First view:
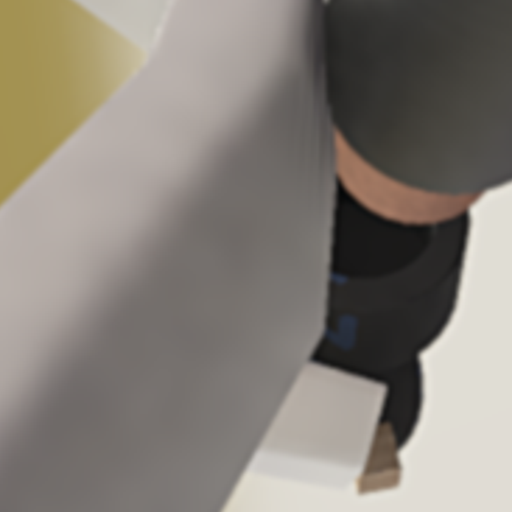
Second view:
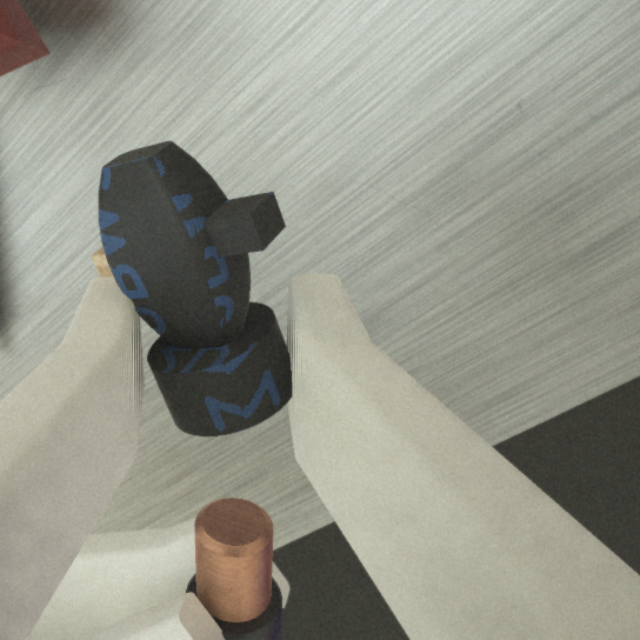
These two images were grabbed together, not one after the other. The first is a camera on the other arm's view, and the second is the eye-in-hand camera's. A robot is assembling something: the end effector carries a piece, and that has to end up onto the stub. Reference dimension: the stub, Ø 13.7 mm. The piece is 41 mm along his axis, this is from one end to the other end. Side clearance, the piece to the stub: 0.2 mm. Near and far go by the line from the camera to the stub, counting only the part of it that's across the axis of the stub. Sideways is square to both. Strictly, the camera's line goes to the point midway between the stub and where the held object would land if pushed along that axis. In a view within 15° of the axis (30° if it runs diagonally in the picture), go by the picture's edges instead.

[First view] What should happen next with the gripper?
Swing the piece's rear end 10 degrees left and 18 degrees away from the camera, pivoting on its leading end. Shift the piece 1.8 mm right. Then guide it straight on.
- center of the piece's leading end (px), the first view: [359, 210]
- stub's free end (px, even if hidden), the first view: [414, 138]
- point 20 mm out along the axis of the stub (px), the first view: [387, 196]
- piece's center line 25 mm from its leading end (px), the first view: [345, 348]
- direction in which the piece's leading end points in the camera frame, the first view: [0.03, -0.67, -0.74]
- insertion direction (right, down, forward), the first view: [0.06, -0.37, -0.93]
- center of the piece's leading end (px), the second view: [234, 397]
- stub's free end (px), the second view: [233, 521]
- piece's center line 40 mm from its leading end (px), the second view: [138, 159]
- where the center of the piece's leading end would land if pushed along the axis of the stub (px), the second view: [234, 528]
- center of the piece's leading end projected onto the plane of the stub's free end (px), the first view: [392, 130]

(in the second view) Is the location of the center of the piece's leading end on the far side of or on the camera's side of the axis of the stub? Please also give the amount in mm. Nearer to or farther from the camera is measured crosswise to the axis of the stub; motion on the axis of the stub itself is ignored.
camera's side, 1.8 mm

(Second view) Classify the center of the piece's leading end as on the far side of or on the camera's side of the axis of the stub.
camera's side
